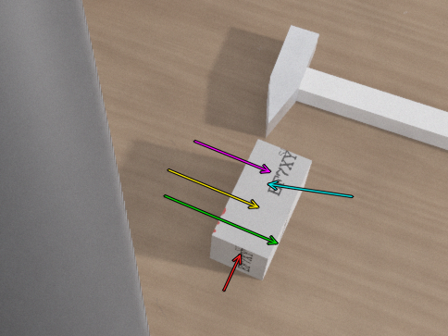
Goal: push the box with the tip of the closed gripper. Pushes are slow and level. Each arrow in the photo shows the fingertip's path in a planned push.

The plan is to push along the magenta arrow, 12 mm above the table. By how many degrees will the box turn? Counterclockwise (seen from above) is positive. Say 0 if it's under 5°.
-27
